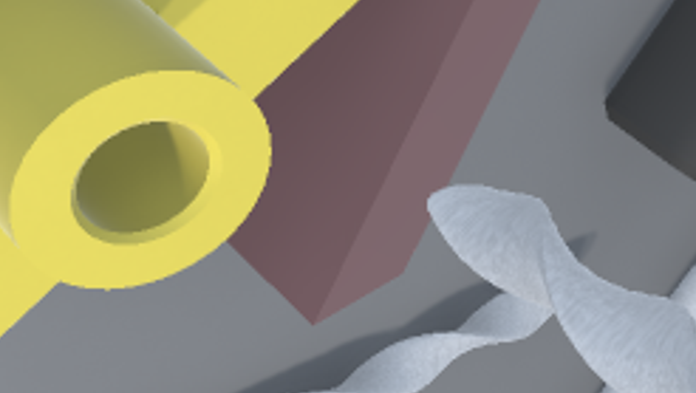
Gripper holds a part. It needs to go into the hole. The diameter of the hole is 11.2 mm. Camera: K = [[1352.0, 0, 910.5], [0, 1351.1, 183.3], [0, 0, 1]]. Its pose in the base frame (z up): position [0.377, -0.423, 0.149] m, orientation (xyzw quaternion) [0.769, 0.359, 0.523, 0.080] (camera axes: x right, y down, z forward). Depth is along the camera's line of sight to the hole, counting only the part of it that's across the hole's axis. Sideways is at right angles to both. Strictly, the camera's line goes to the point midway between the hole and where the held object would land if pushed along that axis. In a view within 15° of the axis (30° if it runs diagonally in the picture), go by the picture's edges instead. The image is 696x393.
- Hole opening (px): (149, 182)
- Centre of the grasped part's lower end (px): (468, 203)
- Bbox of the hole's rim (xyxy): [80, 125, 213, 236]
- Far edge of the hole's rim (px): (189, 213)
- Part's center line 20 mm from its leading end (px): (585, 296)
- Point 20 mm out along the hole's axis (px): (273, 305)
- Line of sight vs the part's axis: 39°
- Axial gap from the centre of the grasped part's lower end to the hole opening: 14.5 mm
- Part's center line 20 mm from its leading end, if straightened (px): (604, 317)
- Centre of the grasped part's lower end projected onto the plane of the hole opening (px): (381, 130)

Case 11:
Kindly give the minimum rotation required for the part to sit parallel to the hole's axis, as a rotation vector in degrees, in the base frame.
[0, 11, 0]

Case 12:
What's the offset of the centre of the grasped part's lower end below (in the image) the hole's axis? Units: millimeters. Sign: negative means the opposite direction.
-17.3

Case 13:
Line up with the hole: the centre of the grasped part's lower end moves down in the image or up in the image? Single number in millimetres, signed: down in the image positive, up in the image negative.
+17.3

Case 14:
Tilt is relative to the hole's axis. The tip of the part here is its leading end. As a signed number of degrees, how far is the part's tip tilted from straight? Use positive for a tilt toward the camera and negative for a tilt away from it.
-11°

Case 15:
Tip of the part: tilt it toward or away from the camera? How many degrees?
Toward, 11°

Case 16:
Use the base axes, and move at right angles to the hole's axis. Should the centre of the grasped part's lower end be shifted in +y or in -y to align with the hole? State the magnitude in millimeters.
16.7 mm -y

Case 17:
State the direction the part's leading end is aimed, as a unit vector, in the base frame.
[0.20, -0.01, -0.98]

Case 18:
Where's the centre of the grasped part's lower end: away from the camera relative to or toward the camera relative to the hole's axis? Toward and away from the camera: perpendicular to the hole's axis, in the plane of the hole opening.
Away

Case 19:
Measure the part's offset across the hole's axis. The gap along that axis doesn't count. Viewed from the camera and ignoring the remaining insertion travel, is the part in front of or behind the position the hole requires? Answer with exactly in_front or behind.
behind

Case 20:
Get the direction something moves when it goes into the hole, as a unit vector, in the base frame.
[0.00, 0.00, -1.00]
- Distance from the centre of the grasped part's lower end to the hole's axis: 22.3 mm
